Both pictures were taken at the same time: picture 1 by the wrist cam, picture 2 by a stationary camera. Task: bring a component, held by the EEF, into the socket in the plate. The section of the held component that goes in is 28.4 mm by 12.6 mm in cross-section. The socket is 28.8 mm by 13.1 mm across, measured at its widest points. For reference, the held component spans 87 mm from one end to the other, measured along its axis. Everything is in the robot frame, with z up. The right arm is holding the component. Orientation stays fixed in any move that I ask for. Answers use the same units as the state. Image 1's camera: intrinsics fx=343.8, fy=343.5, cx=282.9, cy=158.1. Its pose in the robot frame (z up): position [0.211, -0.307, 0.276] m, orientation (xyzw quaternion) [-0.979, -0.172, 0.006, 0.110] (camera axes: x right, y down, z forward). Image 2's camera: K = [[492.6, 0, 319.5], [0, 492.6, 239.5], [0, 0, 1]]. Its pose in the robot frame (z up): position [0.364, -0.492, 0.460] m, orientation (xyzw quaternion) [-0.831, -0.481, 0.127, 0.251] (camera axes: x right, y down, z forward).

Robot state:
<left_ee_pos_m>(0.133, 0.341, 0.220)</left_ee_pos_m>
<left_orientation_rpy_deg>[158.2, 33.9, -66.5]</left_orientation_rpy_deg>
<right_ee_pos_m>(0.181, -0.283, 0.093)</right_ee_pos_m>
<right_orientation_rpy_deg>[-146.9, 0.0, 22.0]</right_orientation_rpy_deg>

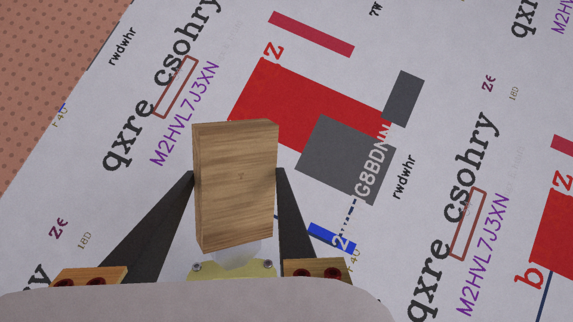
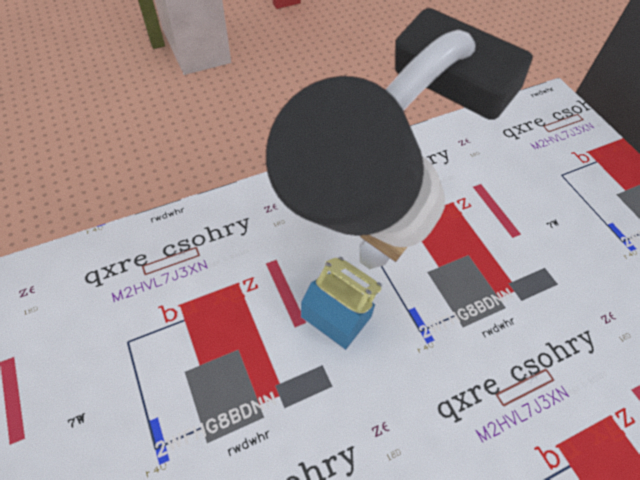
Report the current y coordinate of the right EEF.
-0.283
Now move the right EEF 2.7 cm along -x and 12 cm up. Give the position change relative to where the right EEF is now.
(-0.027, 0.000, 0.120)
